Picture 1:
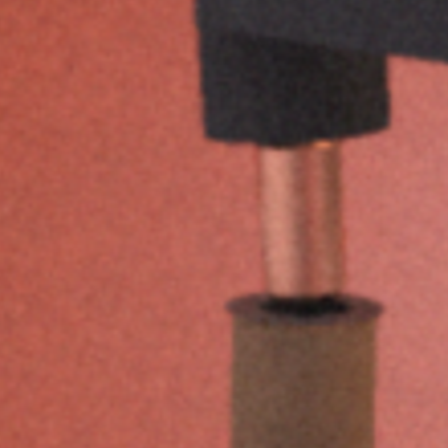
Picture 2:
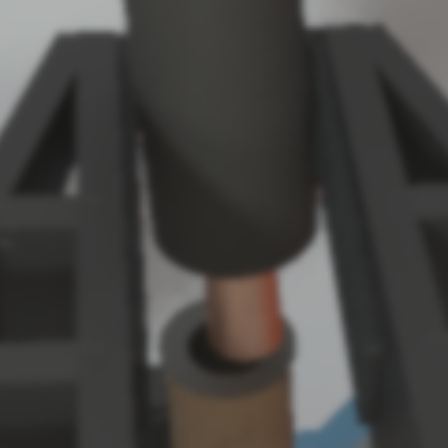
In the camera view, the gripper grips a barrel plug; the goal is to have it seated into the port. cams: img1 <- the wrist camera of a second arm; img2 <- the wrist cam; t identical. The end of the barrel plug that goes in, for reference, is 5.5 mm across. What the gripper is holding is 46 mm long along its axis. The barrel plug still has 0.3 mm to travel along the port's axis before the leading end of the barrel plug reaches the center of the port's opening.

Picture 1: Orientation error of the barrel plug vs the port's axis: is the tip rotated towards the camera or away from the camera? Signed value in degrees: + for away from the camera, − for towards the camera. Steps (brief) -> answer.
If it were straight, the barrel plug would be seen about 78° from end-on
It's seen about 77° from end-on
Its rear end leans 78 - 77 = 1° towards the camera, so its tip points away from the camera
Answer: 1
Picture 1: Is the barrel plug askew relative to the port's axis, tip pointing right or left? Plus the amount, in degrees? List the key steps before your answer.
Tip at [305, 298]
10 mm back along its center line: [297, 145]
If it were straight, that would be at [309, 144]
The difference has a component of 11.3 px left
At about 15.77 px/mm, that's 11.3 / 15.77 = 0.7 mm
Its rear end leans asin(0.7 / 10) = 4° that way, so its tip points right
Answer: 4° right
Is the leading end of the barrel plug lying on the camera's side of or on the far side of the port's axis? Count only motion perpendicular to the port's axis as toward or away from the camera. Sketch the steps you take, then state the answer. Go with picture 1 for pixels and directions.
Picture 1: tip at [305, 298], port at [304, 307]
Picture 2: tip at [247, 341], port at [227, 345]
Let g be the gap along the axis, d the offset away from picture 1's camera, and s the offset to the right in picture 1
s ≈ 0.0 mm
In picture 1 it looks 0.6 mm out along the axis: 0.98 g + 0.21 d = 0.6
In picture 2 it looks 1.5 mm across the axis (right is positive): 1.0 d + 0.01 s = 1.5
Solving: g = 0.3 mm, d = 1.5 mm
Answer: Far side
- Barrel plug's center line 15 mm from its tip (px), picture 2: [230, 178]
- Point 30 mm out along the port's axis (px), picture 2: [204, 18]
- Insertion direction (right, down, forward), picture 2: [0.09, 0.84, 0.54]
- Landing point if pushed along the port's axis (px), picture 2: [247, 344]
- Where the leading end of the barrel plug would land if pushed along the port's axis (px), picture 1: [305, 302]
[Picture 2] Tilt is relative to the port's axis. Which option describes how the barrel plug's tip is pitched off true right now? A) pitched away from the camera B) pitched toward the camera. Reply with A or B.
B
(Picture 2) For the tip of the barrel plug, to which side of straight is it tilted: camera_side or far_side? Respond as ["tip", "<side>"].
["tip", "camera_side"]
